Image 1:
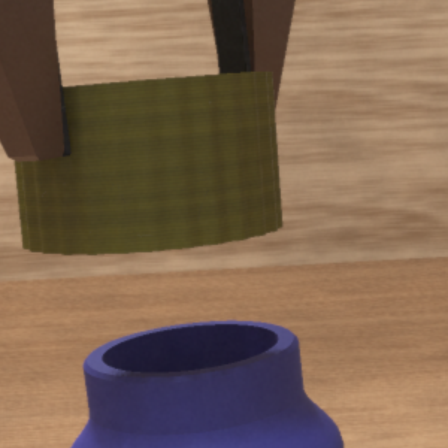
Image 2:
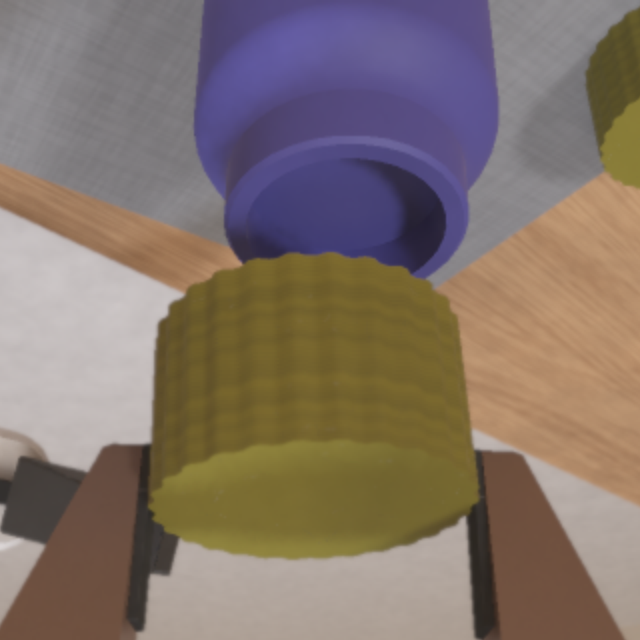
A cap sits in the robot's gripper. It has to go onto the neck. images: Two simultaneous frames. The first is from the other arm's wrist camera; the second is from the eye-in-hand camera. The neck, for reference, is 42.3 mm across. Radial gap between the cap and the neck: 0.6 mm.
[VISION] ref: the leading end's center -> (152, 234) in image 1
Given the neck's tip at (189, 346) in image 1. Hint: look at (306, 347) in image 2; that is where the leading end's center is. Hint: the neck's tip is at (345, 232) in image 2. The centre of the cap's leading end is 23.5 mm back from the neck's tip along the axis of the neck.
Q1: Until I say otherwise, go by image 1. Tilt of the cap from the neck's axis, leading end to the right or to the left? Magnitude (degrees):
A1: 2° left
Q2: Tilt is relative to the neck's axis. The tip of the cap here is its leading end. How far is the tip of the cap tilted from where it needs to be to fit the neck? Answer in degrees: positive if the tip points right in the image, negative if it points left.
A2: -2°
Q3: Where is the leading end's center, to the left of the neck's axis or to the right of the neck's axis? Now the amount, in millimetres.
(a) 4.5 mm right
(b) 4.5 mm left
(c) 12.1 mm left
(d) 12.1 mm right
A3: b
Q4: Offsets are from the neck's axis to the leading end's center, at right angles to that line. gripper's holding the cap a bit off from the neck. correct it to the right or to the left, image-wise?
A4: to the right
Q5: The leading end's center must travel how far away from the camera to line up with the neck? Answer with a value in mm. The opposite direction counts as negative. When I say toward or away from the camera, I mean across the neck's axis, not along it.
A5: 4.6
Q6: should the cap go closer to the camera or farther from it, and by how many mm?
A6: farther from the camera, 4.6 mm
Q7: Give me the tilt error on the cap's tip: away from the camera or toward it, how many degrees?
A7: Toward the camera, 2°
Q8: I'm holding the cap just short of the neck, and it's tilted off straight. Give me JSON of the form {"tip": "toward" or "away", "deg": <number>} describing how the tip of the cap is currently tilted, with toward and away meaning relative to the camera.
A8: {"tip": "toward", "deg": 2}
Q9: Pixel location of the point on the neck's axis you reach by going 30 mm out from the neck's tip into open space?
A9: (171, 194)
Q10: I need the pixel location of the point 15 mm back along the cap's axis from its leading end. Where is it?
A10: (146, 154)
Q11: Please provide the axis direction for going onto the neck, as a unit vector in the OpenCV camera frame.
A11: [0.12, 0.98, 0.15]
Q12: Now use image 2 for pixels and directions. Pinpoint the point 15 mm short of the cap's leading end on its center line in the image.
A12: (309, 430)
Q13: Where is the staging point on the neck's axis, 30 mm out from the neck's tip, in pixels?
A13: (346, 383)
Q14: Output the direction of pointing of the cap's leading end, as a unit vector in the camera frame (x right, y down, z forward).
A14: [-0.02, -0.92, 0.39]
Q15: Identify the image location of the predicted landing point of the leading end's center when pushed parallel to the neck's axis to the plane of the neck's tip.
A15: (308, 231)
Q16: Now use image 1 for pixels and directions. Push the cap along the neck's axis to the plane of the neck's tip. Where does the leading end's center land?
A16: (167, 355)
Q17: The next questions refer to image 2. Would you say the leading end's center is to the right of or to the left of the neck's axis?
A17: Left
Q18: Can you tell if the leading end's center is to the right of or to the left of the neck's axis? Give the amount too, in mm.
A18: 6.4 mm left
